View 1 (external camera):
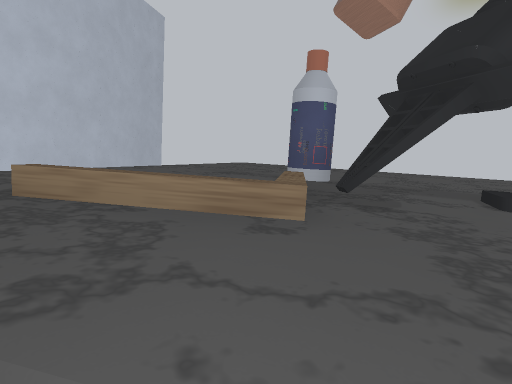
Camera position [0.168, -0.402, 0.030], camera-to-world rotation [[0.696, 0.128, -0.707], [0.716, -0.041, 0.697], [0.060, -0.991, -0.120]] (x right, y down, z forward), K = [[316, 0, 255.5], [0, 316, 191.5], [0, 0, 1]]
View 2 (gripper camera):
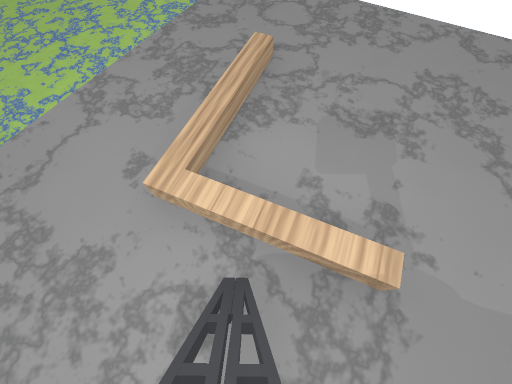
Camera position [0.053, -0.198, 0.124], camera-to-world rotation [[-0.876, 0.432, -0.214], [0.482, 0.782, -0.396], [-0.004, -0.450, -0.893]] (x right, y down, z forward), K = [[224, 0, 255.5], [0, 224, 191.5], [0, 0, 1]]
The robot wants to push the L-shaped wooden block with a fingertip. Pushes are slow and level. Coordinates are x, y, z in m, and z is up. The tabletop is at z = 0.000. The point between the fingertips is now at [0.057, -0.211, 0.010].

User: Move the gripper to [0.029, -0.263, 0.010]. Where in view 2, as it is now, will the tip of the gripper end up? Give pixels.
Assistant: [239, 174]

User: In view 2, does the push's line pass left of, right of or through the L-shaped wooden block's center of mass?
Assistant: Through it

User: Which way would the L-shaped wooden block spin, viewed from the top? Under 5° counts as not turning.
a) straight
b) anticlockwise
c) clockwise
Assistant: a
